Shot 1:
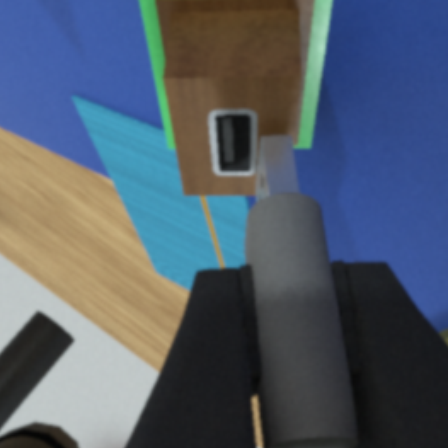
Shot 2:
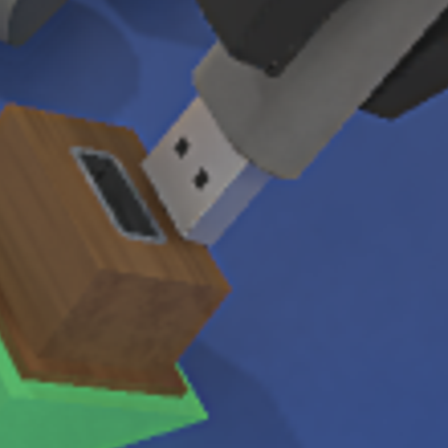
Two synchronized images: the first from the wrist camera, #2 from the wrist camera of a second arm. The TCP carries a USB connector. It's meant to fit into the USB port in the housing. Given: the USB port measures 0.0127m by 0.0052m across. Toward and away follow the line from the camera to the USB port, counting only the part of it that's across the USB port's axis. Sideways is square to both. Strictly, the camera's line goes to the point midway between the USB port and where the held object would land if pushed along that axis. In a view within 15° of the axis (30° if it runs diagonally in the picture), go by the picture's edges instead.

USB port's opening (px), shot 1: (233, 145)
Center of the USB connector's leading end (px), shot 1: (272, 162)
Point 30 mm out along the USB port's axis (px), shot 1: (226, 326)
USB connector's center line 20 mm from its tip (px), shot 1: (286, 276)
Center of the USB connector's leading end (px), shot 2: (174, 206)
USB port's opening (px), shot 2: (117, 194)
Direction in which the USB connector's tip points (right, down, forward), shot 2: [-0.55, 0.73, 0.40]
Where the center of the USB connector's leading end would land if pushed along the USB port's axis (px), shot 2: (167, 216)
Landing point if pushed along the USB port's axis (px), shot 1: (272, 154)
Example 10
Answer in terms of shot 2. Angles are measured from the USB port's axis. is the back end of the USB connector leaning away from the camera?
yes
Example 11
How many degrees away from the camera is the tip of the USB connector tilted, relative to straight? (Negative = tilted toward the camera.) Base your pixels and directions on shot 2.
-4°
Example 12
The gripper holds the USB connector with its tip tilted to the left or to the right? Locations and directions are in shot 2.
The tip is tilted to the left.
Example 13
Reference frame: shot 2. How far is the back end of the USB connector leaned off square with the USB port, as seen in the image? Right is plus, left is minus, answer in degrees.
4°
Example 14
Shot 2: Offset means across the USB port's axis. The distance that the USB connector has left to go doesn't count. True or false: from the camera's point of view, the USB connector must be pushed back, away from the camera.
False
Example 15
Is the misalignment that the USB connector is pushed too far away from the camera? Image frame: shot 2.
Yes
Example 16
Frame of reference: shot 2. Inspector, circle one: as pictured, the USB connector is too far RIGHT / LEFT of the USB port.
Right
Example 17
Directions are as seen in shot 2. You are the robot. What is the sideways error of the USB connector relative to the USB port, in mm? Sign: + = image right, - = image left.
+5.6 mm
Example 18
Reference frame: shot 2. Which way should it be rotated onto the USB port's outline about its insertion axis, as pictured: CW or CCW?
CCW
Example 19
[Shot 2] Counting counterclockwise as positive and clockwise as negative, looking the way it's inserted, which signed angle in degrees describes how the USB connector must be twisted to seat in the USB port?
3°
